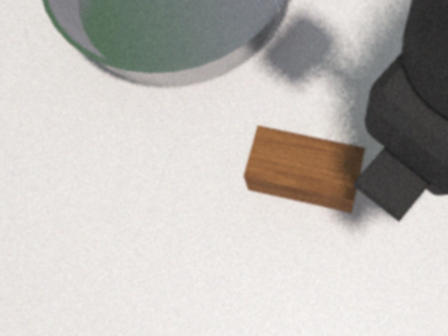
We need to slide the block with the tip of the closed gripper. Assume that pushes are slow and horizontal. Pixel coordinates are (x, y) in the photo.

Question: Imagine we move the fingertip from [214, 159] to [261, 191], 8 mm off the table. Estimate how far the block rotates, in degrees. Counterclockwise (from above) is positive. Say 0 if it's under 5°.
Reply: 18
